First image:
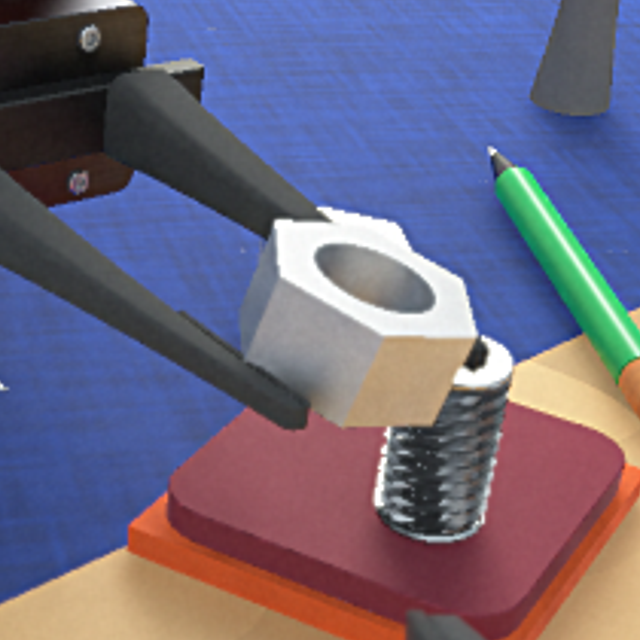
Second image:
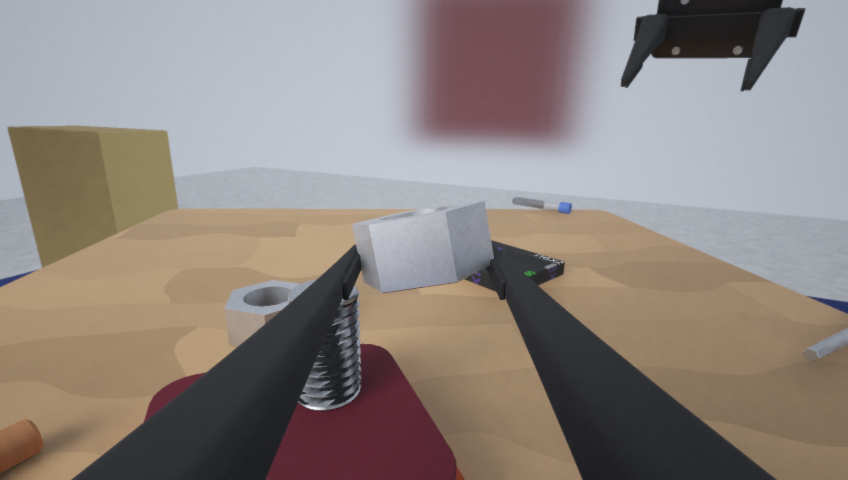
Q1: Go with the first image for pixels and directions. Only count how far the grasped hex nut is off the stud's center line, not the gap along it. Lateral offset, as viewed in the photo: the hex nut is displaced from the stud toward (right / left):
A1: Left
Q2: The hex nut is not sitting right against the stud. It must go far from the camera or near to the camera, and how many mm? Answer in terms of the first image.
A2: Far from the camera, by 21 mm.
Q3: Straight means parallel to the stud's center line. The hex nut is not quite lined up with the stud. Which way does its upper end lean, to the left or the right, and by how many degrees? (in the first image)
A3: To the right, 14.8°
